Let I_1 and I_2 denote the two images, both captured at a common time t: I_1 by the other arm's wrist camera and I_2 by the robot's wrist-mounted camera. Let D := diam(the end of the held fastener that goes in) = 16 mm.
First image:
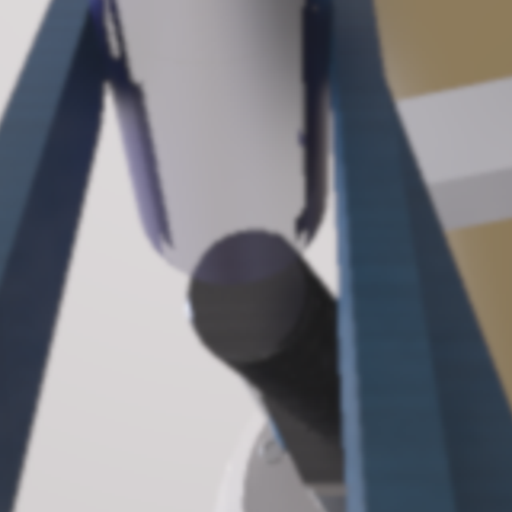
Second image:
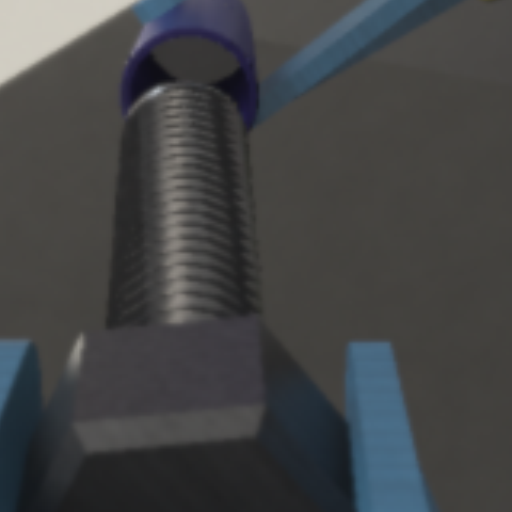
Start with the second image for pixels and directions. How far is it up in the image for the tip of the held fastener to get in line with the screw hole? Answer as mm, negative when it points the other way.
+0.3
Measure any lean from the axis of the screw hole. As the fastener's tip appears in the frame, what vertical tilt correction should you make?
Tip tilted down
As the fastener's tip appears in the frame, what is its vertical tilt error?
Tip tilted up
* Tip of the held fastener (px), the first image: [246, 292]
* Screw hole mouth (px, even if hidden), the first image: [232, 191]
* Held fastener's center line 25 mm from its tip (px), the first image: [295, 341]
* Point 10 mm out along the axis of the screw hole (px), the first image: [237, 231]
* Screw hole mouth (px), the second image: [189, 96]
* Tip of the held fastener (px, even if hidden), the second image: [184, 136]
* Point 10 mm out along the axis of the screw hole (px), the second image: [187, 109]
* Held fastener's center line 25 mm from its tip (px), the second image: [185, 237]
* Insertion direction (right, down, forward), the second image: [-0.02, -0.23, 0.97]
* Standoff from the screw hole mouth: 27.4 mm
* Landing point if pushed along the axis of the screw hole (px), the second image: [190, 98]
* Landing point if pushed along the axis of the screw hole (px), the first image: [236, 191]
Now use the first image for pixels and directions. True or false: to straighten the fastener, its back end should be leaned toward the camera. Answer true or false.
true
